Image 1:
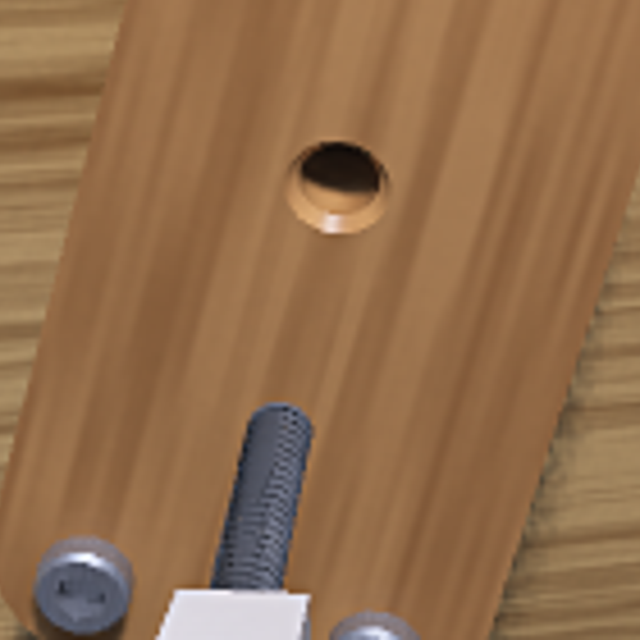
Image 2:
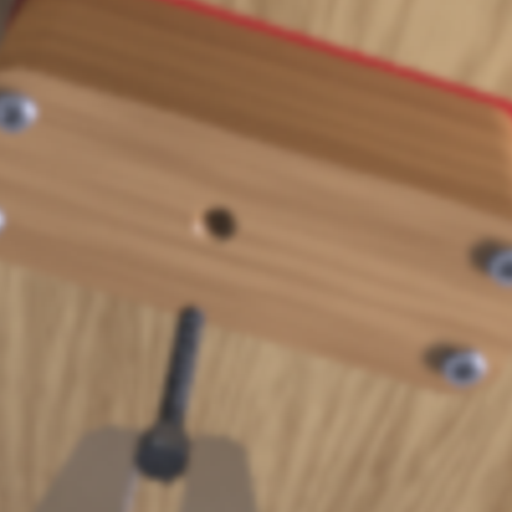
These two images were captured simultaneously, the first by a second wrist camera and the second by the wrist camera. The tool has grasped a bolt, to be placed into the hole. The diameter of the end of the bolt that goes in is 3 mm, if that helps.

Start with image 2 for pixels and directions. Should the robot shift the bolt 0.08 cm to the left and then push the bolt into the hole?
Not yet. That move goes the wrong way. Move the bolt 0.08 cm to the right. Then guide it straight in.
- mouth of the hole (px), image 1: [337, 187]
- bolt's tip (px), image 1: [280, 427]
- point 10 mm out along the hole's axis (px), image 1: [309, 314]
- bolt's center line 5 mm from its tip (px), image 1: [263, 506]
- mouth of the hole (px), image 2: [215, 224]
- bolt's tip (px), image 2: [191, 316]
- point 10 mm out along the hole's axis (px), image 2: [206, 277]
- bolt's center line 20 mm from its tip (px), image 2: [161, 463]
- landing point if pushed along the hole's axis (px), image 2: [209, 221]
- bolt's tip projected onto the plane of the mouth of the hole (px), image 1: [331, 200]
